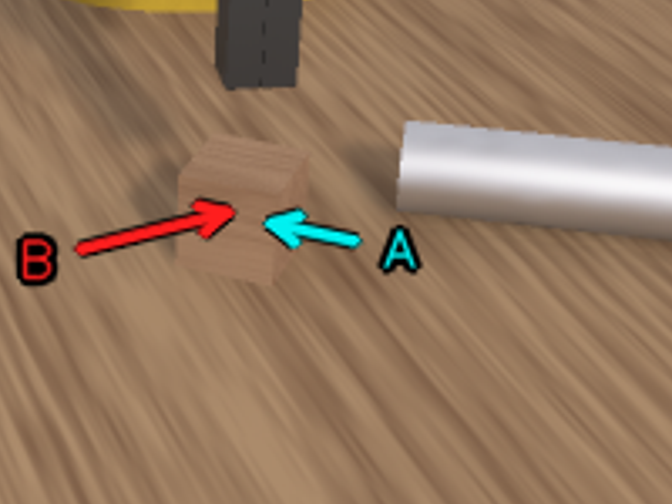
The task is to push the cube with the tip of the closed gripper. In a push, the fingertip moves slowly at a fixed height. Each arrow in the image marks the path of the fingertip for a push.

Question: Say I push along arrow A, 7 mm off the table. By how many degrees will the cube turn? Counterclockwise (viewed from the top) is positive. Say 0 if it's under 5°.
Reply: 33
